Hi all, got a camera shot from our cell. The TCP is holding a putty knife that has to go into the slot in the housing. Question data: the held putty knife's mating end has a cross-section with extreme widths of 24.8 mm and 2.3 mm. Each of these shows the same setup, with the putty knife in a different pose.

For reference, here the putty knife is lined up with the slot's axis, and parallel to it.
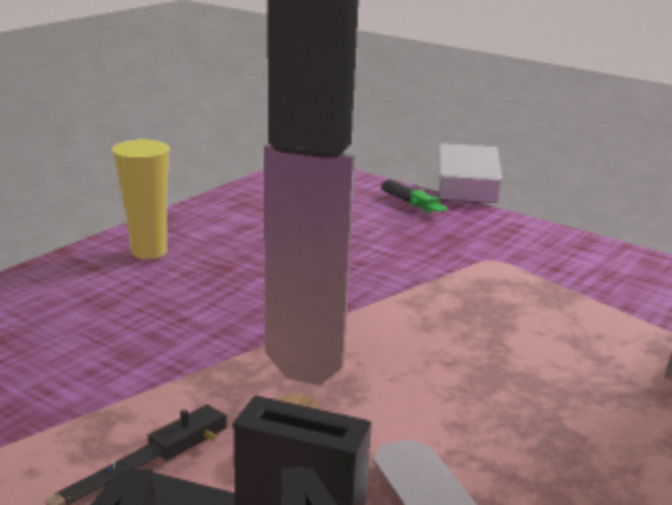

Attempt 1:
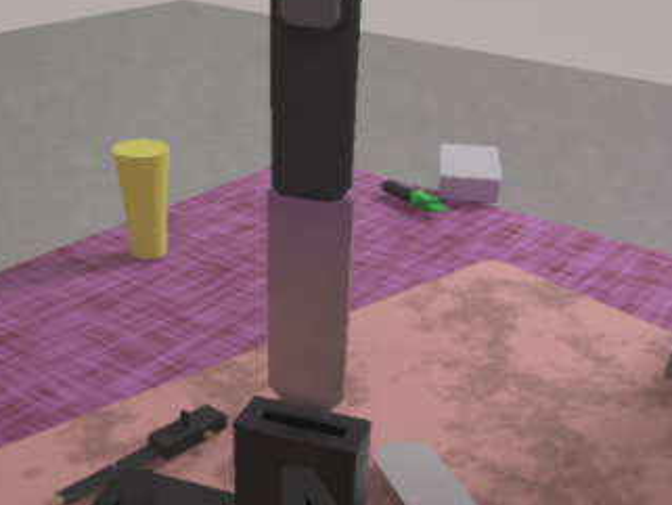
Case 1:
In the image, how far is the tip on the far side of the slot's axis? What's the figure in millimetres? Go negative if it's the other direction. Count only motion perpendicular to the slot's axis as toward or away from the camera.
1.1

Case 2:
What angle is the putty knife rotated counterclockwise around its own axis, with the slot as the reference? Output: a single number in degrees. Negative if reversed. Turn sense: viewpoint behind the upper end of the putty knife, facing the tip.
0
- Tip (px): (305, 412)
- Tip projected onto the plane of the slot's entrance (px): (305, 419)
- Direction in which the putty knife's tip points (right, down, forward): [-0.02, 0.83, 0.55]
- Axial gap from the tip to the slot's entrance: 3.0 mm

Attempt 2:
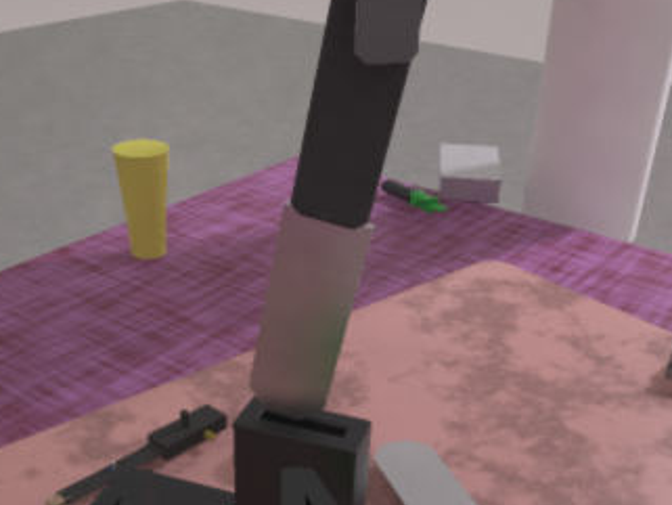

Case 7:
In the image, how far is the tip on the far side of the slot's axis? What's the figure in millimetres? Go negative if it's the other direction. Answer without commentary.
2.4

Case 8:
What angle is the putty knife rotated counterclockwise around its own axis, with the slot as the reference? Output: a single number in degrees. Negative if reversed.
8
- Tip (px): (283, 414)
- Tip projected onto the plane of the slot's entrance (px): (283, 417)
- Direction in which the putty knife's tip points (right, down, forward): [-0.19, 0.75, 0.63]
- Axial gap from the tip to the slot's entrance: 1.2 mm

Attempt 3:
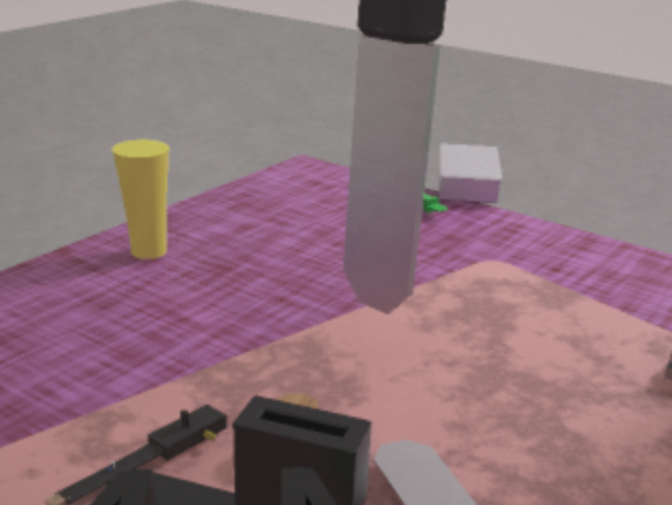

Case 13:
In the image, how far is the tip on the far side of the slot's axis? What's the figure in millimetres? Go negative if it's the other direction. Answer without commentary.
-4.5

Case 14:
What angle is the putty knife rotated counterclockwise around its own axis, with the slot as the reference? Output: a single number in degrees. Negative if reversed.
-27
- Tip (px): (374, 308)
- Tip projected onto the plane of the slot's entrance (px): (365, 433)
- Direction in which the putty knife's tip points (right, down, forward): [-0.04, 0.87, 0.49]
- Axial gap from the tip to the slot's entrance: 43.4 mm

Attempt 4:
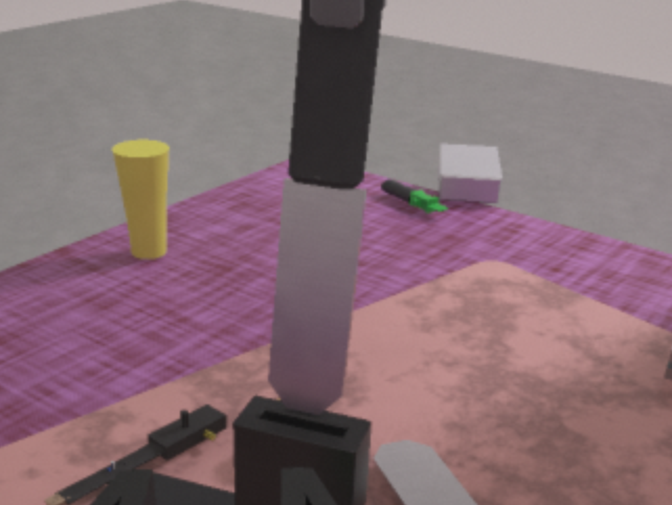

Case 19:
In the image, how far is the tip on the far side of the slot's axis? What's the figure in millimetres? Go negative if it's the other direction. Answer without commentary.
5.2

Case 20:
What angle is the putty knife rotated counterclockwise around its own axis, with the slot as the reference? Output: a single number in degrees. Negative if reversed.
0
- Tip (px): (303, 410)
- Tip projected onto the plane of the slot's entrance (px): (303, 412)
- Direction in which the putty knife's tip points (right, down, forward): [-0.09, 0.92, 0.38]
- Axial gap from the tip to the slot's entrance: 0.6 mm

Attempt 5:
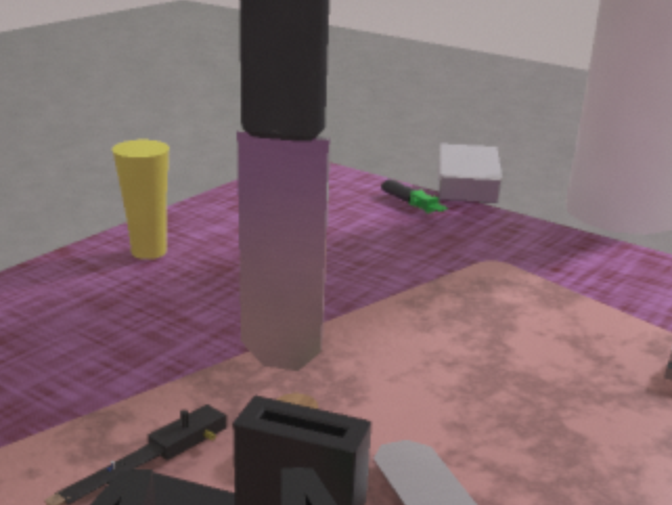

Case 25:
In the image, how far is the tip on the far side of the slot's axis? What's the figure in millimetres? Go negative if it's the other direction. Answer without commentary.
1.9

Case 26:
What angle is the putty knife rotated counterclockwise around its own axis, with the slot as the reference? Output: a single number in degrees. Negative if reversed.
7
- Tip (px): (281, 367)
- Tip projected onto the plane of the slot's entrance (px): (280, 417)
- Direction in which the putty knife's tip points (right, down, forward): [-0.02, 0.83, 0.55]
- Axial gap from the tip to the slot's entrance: 18.5 mm

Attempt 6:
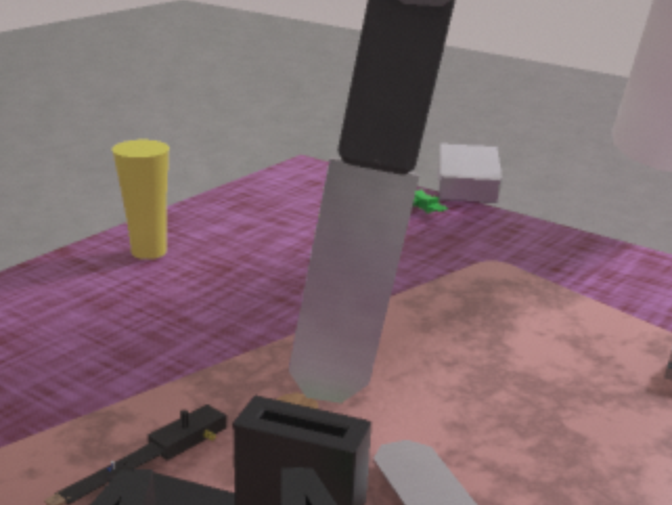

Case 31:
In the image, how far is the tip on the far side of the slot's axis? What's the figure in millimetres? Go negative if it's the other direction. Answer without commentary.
-3.5

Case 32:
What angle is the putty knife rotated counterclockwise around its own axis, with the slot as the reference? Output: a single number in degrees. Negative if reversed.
20
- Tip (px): (323, 399)
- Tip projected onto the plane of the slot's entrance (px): (322, 428)
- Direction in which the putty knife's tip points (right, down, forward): [-0.18, 0.88, 0.43]
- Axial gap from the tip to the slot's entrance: 10.8 mm

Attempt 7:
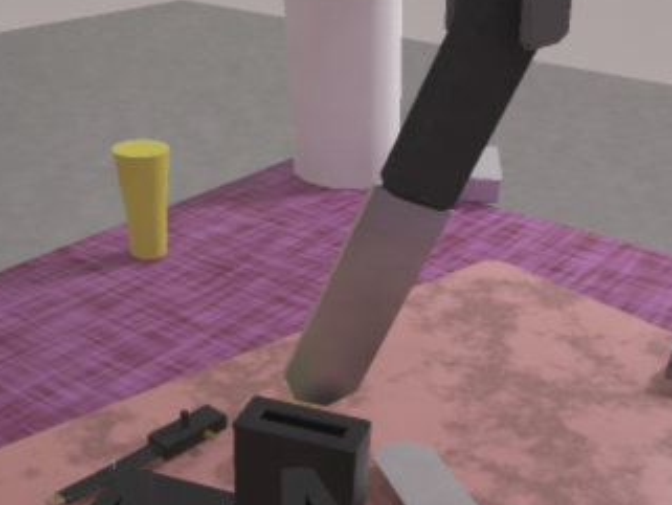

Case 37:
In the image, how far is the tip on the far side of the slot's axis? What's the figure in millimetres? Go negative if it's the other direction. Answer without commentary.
-1.4

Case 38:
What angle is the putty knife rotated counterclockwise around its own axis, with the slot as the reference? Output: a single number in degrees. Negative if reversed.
35
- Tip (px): (310, 402)
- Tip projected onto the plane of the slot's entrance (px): (309, 424)
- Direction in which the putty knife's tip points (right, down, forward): [-0.38, 0.77, 0.51]
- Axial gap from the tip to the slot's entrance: 8.3 mm
